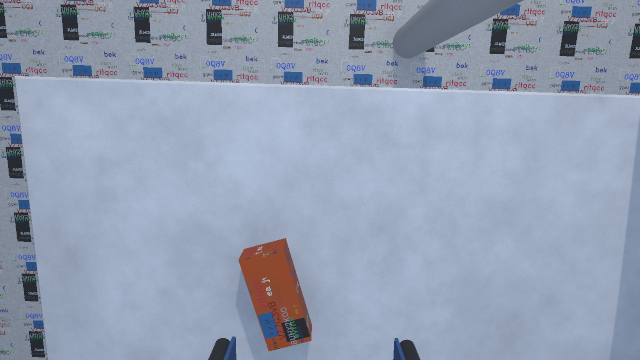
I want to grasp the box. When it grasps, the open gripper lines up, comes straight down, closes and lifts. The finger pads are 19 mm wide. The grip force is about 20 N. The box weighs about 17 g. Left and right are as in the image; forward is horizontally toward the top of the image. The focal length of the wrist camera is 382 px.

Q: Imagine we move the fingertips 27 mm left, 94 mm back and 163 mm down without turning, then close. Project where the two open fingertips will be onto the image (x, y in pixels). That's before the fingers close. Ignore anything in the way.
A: [249, 332] and [319, 332]

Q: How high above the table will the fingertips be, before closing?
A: 7 mm

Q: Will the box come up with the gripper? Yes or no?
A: Yes
